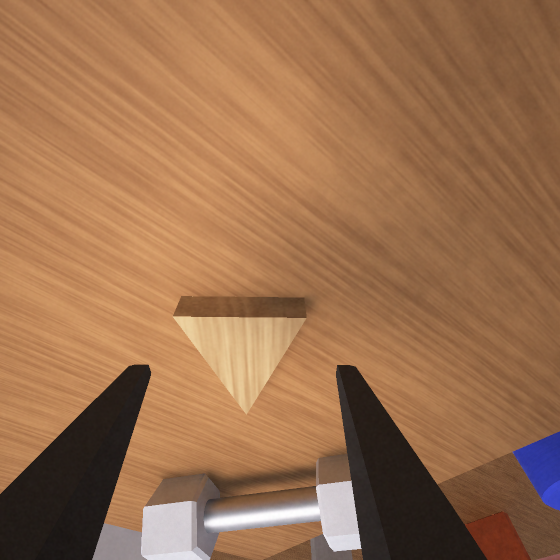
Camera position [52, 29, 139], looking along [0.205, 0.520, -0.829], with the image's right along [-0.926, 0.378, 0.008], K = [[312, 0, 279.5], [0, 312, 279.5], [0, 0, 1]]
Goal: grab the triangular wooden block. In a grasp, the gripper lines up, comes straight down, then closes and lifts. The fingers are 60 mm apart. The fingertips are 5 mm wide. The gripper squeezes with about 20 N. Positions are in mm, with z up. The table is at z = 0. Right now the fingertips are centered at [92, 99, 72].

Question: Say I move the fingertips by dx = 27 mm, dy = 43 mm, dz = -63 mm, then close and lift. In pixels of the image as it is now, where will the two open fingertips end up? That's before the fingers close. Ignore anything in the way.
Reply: [191, 340] and [295, 340]

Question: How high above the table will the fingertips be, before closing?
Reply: 9 mm

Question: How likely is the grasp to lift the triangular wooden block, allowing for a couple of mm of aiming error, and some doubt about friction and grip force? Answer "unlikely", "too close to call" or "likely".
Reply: likely
